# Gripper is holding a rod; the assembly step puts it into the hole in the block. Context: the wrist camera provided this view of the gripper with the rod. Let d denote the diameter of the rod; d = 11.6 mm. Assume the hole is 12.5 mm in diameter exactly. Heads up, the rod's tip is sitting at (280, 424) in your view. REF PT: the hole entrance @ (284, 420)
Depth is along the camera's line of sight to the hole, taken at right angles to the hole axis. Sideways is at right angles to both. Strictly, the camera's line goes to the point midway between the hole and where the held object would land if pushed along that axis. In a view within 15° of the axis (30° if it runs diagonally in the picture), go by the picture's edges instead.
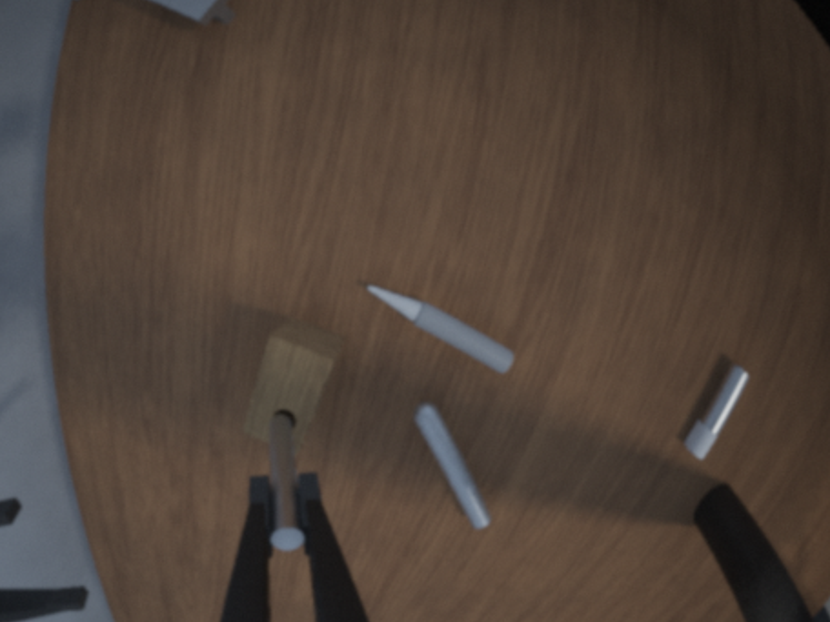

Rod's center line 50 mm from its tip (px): (283, 483)
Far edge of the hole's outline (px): (279, 428)
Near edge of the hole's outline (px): (289, 411)
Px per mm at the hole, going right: 1.9
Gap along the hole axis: 3.8 mm
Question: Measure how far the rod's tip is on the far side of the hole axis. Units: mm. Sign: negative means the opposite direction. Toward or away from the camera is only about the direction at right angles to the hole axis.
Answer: 1.3
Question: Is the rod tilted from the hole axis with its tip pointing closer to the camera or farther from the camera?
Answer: Farther
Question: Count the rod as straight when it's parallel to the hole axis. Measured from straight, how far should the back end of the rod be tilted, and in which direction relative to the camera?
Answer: 9°, away from the camera
